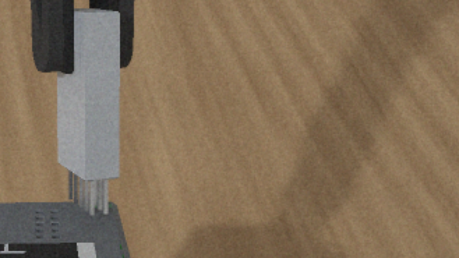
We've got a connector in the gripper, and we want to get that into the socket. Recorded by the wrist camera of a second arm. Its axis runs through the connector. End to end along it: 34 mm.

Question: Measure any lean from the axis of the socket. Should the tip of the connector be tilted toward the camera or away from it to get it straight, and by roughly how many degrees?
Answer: Away from the camera, 6°
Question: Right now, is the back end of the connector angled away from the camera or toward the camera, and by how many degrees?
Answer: Away from the camera, 6 degrees
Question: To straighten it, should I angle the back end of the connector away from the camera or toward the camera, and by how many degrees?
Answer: Toward the camera, 6 degrees
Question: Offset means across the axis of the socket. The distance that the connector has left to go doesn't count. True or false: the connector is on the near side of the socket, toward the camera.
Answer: False
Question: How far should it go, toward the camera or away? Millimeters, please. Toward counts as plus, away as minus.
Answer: +5.9 mm
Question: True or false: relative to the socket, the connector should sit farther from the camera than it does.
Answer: False
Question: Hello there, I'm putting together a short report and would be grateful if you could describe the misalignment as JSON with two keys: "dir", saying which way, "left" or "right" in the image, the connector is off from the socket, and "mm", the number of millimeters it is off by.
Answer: {"dir": "right", "mm": 6.9}
